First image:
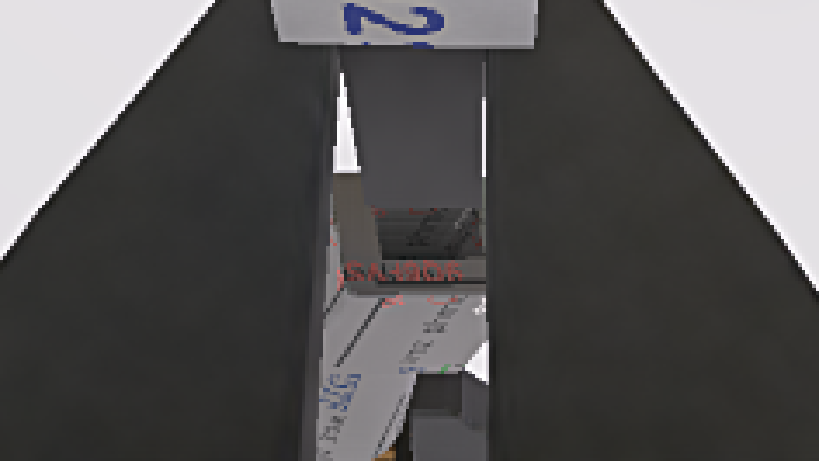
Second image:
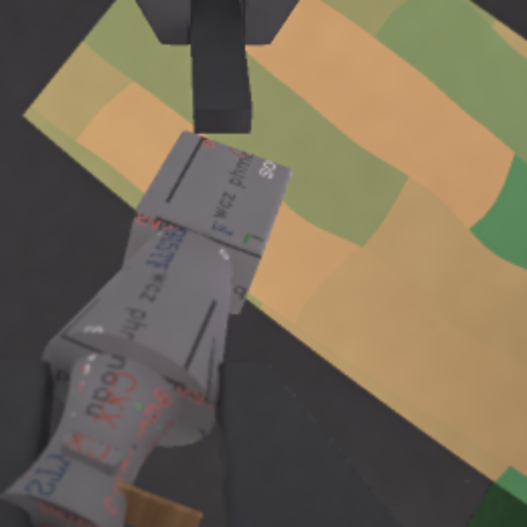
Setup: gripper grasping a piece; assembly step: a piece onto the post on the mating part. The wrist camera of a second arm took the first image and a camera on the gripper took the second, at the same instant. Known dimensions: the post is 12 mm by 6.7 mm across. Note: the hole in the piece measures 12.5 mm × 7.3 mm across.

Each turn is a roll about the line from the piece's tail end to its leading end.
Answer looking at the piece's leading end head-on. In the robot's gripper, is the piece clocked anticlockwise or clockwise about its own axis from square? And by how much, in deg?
anticlockwise, 12 degrees
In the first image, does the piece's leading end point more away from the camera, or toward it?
toward
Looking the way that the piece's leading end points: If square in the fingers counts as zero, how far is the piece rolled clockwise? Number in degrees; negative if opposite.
12
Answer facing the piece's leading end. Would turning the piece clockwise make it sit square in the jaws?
yes
